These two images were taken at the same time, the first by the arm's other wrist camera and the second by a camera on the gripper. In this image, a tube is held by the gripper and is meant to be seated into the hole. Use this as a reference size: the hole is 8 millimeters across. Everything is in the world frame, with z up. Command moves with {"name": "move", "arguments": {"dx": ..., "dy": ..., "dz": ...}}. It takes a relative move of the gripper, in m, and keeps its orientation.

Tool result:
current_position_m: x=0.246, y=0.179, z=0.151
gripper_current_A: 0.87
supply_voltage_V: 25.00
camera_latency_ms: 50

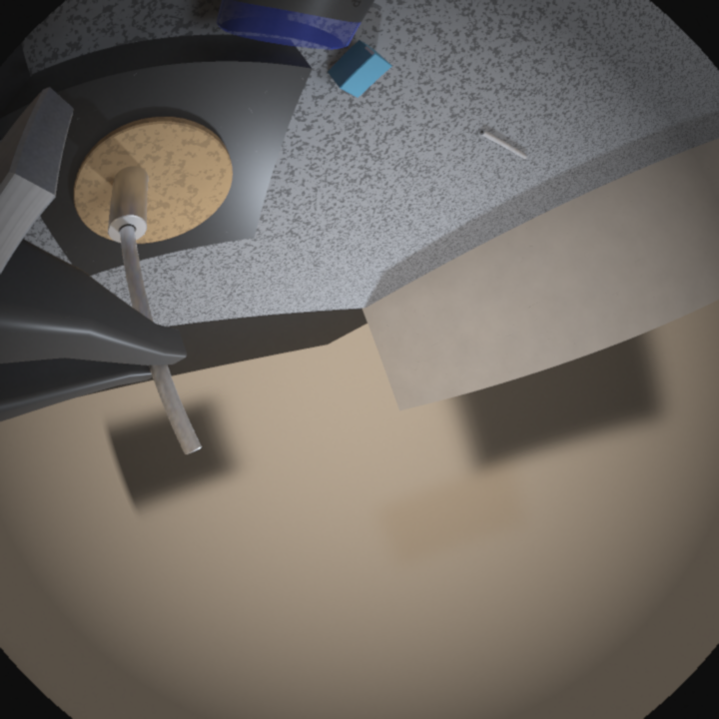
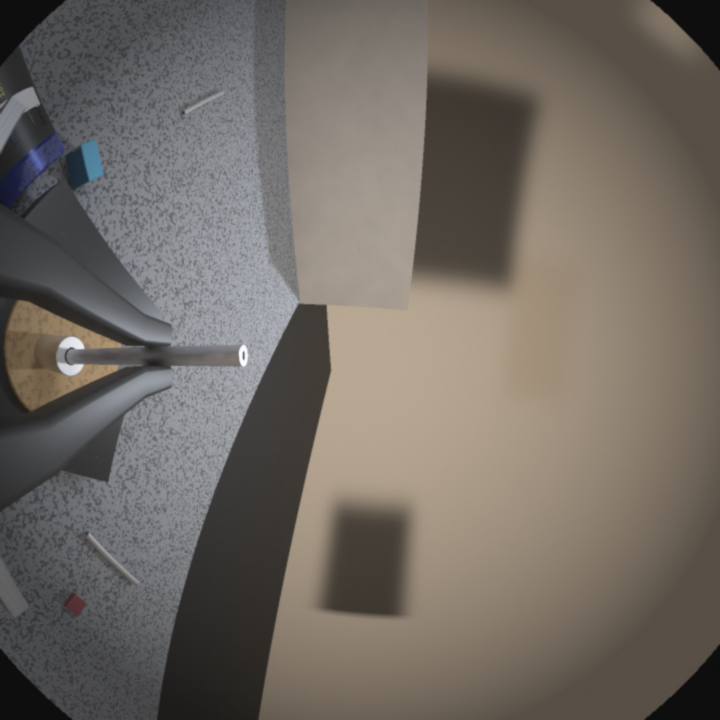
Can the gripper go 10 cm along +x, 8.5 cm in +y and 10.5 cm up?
{"name": "move", "arguments": {"dx": 0.100, "dy": 0.085, "dz": 0.105}}
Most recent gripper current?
0.87 A
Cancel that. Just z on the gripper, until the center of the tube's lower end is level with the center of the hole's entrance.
{"name": "move", "arguments": {"dx": 0.000, "dy": 0.000, "dz": -0.001}}
